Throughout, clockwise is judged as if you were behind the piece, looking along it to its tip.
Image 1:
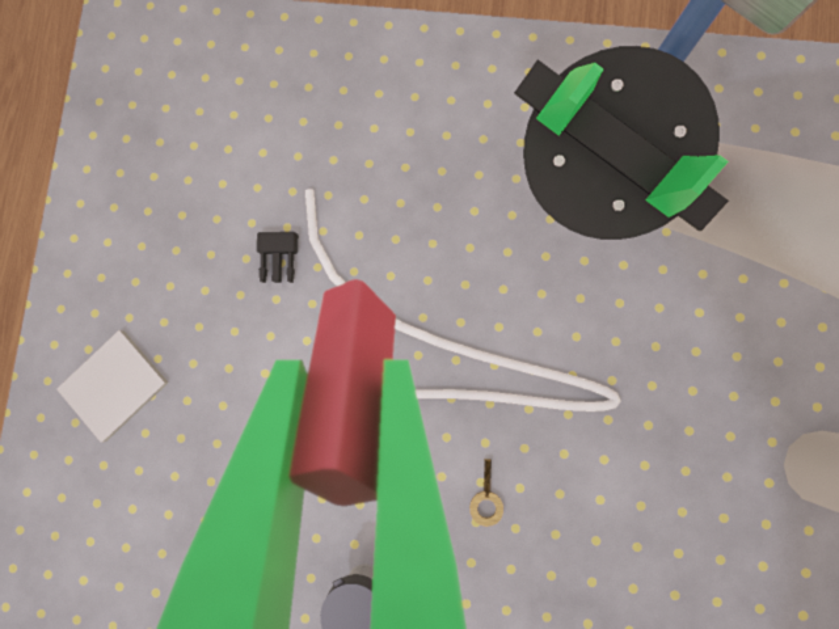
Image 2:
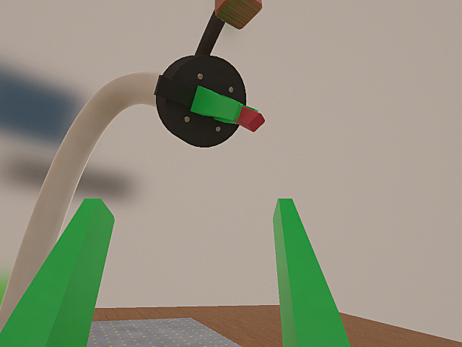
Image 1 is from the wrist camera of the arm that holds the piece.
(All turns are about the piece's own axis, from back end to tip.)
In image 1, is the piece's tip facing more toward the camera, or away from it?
away
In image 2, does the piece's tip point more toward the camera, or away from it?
toward
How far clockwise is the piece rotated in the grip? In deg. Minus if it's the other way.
-31
